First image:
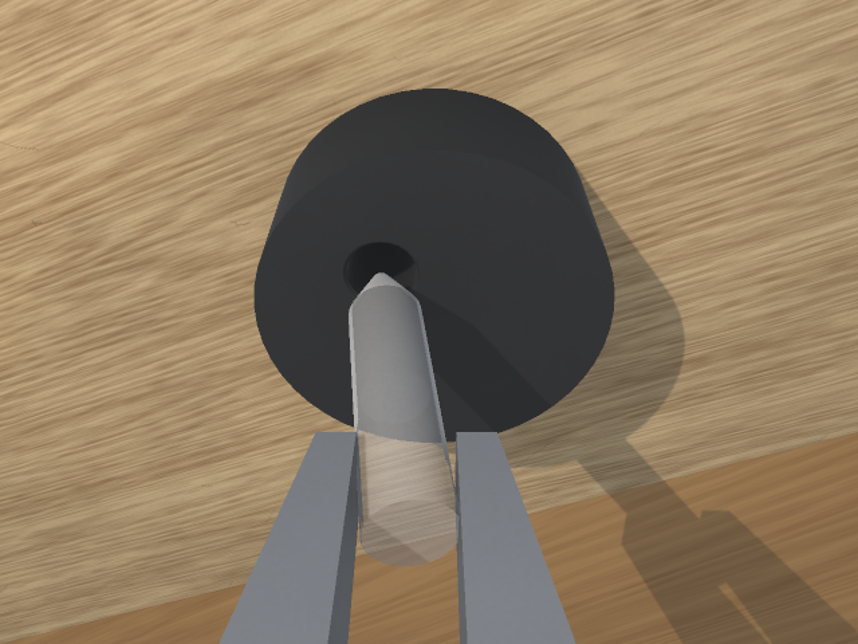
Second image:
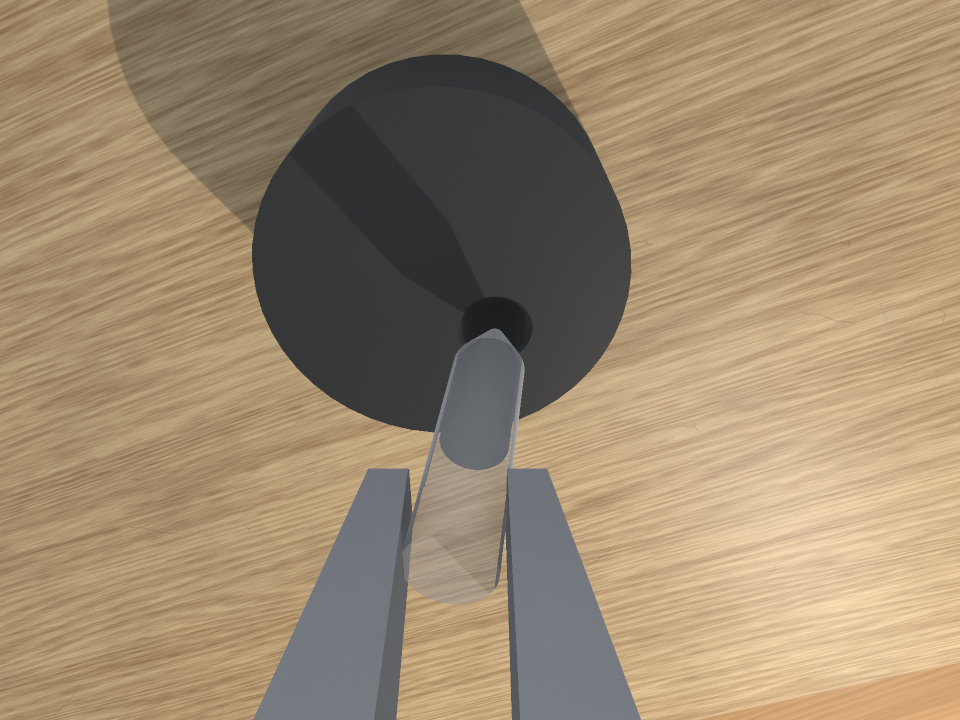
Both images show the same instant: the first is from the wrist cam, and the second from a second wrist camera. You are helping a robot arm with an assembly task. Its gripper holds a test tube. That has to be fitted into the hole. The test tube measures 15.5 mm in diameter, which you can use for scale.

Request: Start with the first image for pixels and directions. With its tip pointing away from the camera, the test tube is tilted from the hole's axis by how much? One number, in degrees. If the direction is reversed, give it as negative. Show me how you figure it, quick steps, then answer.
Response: If it were straight, the test tube would be seen about 34° from end-on
It's seen about 33° from end-on
Its back end leans 34 - 33 = 1° closer to the camera, so its tip points farther from the camera
Answer: 1

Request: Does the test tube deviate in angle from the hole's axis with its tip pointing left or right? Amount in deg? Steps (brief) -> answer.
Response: Tip at (381, 280)
50 mm back along its center line: (399, 437)
If it were straight, that would be at (366, 441)
The difference has a component of 32.8 px right
At about 5.78 px/mm, that's 32.8 / 5.78 = 5.7 mm
Its back end leans asin(5.7 / 50) = 7° that way, so its tip points left
Answer: 7° left

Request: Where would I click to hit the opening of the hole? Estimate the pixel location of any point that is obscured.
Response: (381, 274)

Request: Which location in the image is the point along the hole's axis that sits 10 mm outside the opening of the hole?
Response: (379, 299)

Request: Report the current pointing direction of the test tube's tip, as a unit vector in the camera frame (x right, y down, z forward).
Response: [-0.12, -0.59, 0.80]

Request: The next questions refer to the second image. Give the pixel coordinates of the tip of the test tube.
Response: (495, 335)

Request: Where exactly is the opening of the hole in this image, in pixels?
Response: (494, 329)

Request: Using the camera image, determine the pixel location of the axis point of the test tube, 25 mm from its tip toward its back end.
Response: (483, 397)

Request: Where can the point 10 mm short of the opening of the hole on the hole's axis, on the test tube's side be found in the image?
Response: (495, 351)

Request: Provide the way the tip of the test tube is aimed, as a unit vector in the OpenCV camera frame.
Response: [0.12, -0.53, 0.84]

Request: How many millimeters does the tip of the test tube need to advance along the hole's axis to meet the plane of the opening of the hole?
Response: 2.7 mm

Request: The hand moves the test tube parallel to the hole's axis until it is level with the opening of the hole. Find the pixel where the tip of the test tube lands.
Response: (494, 330)

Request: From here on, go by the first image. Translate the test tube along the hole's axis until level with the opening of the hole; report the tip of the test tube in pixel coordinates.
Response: (381, 273)
